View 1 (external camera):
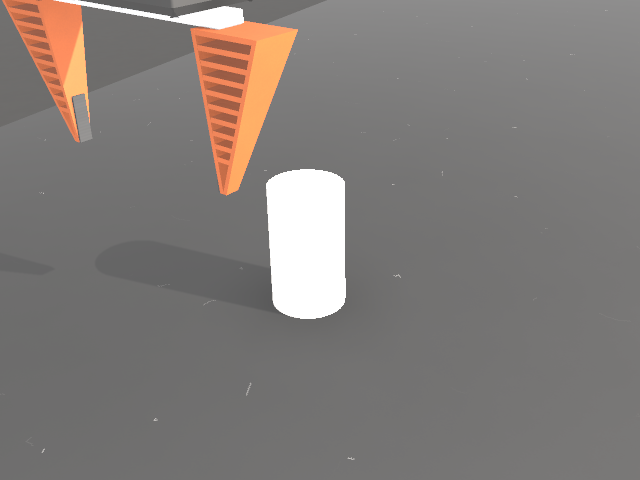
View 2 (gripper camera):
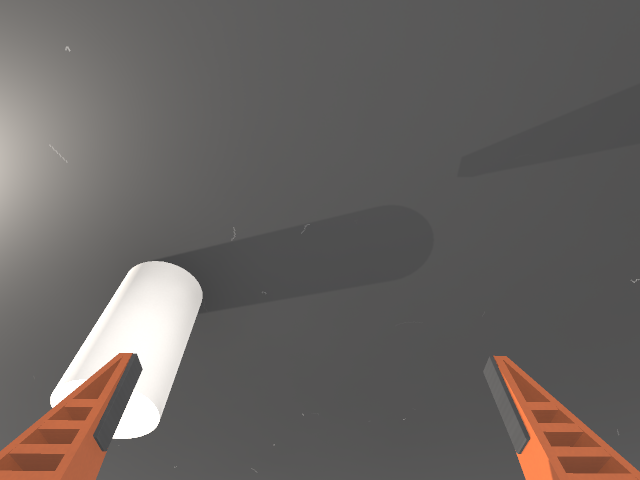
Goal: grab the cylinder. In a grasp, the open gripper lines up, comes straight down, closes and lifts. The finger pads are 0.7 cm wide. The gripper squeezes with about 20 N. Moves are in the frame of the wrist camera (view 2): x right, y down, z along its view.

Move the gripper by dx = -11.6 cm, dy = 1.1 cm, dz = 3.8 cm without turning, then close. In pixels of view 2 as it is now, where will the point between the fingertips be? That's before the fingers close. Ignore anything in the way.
(26, 360)

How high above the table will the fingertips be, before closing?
4.1 cm

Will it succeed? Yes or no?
No

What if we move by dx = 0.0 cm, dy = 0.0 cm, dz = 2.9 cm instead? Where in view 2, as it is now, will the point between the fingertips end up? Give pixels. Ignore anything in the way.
(315, 338)

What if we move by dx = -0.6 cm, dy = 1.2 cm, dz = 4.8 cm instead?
(302, 355)
